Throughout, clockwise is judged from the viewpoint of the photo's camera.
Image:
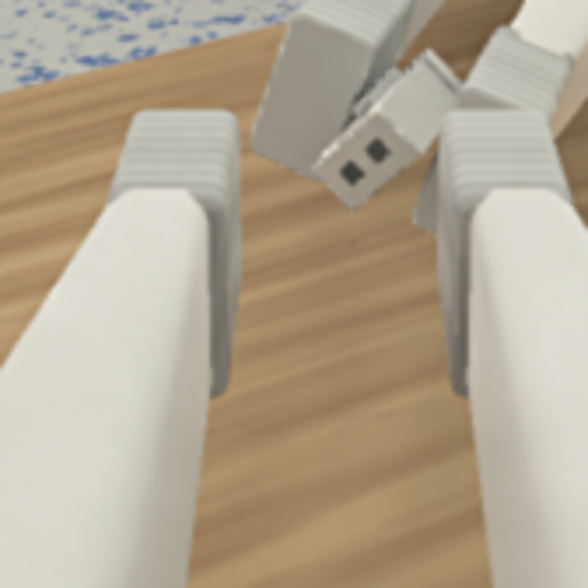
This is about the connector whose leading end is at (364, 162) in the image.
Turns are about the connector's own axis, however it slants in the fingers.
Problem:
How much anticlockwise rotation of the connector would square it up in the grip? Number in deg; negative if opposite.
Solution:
24
